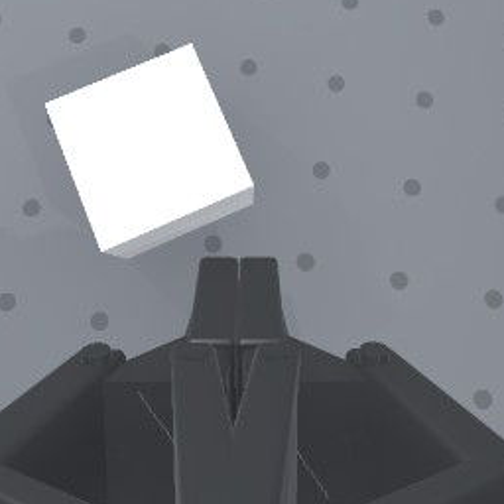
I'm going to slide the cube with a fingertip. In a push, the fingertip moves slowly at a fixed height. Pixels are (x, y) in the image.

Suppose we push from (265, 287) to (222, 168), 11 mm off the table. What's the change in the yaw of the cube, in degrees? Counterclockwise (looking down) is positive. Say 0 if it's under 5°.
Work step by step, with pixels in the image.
In the image, it goes mostly up.
The center of mass is at (157, 157). Projected to the push's height, it's at (159, 161).
The push's line passes right of the center of mass.
Pushing up, right of the center of mass, turns it counterclockwise.
Answer: 38
